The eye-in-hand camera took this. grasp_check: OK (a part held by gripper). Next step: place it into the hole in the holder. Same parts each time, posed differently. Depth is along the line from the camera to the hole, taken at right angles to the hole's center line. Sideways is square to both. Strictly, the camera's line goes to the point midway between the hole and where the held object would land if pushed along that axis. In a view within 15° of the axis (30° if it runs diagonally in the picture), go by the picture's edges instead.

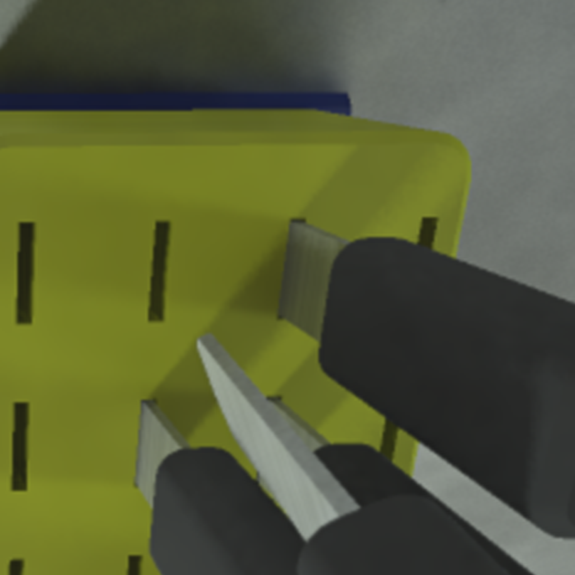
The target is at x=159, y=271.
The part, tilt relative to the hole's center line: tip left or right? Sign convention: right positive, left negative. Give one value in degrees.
+5
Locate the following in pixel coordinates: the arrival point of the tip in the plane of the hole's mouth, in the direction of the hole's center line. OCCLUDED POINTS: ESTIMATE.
x=155, y=318

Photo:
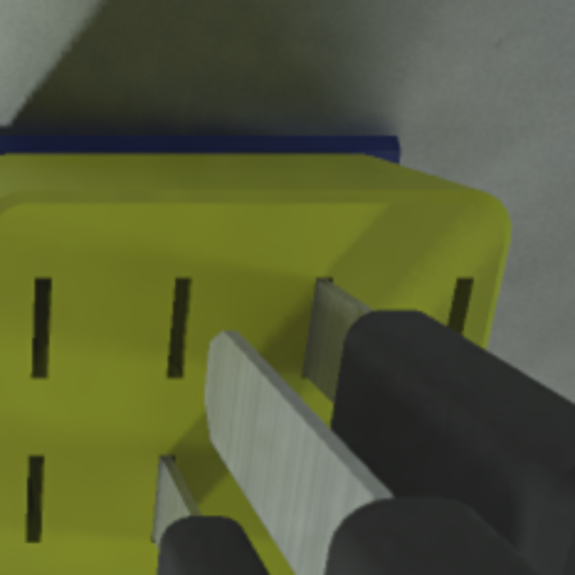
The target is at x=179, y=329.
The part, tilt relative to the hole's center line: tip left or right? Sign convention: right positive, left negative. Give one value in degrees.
0
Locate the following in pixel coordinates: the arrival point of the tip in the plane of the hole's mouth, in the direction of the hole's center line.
x=179, y=329

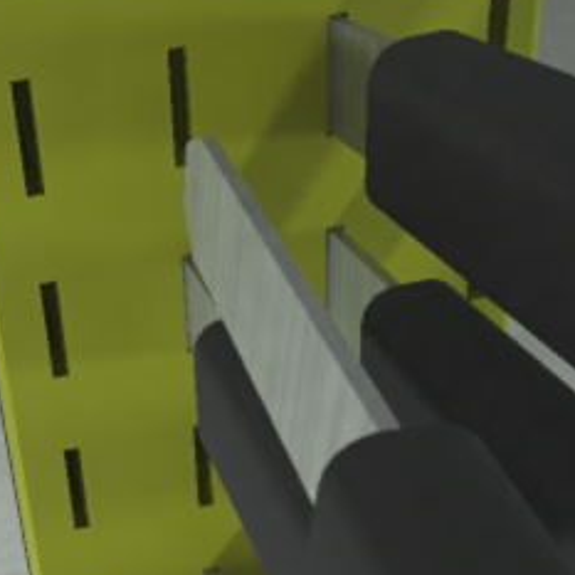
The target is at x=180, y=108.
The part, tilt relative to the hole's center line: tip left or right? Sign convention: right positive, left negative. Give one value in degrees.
-1
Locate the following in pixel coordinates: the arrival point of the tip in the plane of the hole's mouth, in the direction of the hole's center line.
x=155, y=131

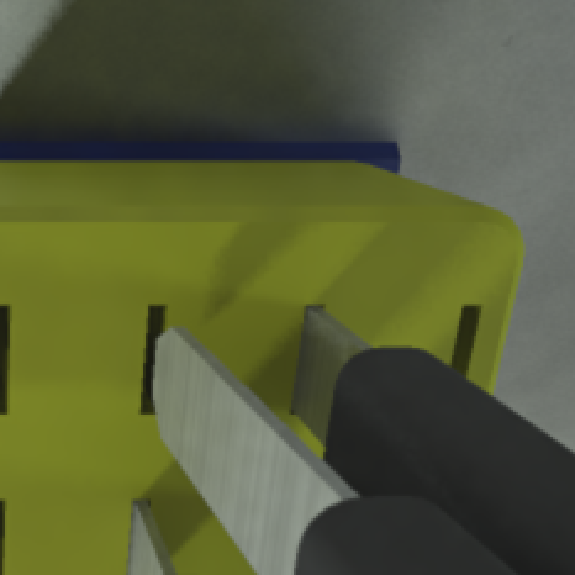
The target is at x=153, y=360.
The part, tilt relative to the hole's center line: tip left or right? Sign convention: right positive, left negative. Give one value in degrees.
-3
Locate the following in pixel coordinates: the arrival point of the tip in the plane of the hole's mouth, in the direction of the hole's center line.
x=154, y=360

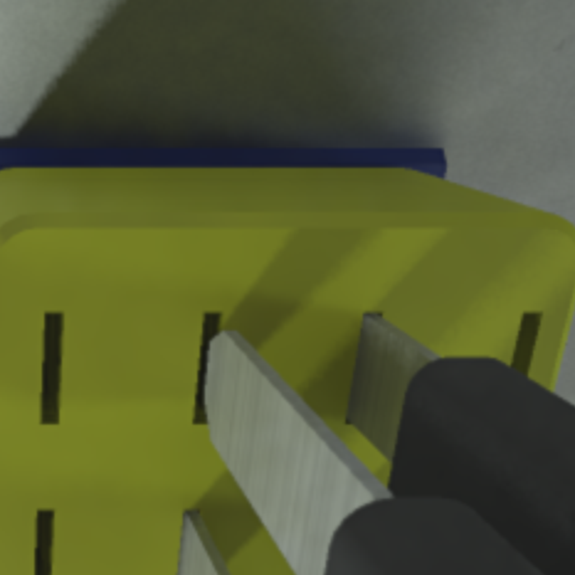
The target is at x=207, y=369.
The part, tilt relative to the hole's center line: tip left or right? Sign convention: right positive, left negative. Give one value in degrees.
0
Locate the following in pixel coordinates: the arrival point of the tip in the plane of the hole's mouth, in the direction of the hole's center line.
x=210, y=369

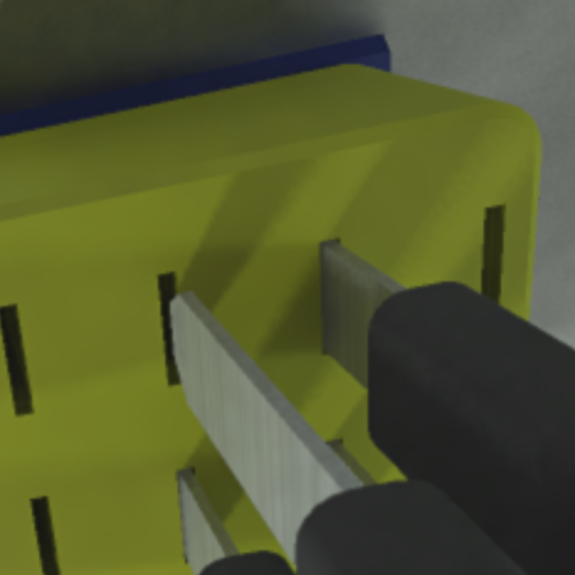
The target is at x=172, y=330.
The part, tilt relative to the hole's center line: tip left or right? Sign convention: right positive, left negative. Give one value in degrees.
0
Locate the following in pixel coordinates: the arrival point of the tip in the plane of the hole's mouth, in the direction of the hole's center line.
x=175, y=329

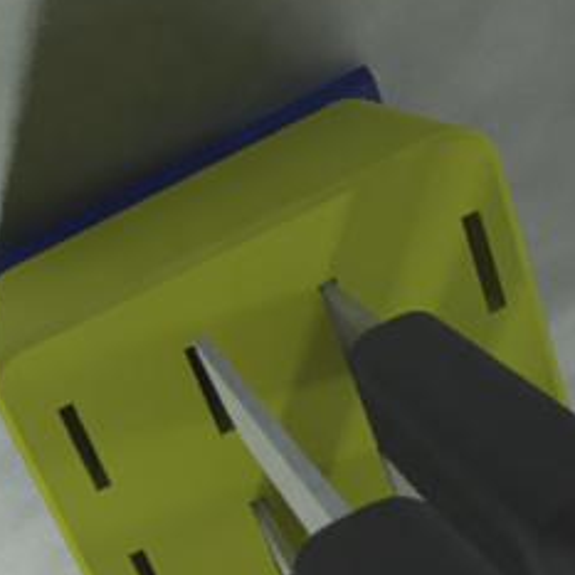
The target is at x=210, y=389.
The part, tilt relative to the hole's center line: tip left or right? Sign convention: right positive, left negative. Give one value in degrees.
-2
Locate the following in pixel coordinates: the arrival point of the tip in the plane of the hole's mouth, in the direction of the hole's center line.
x=186, y=332

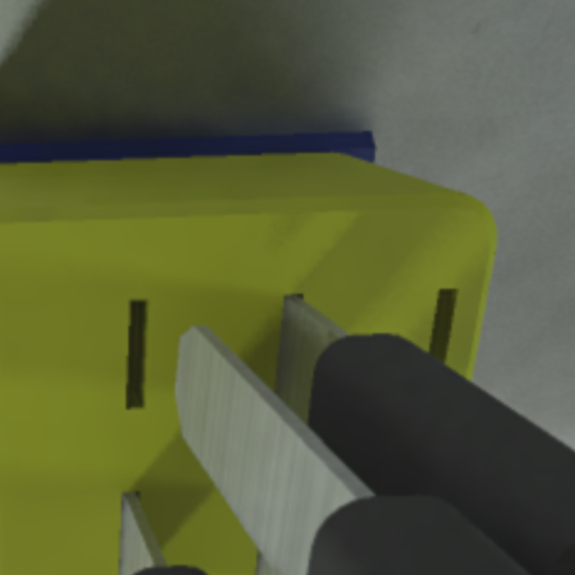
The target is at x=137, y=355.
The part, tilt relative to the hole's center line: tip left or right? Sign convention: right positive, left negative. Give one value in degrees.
-1
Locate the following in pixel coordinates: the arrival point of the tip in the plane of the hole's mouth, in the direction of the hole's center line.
x=172, y=353
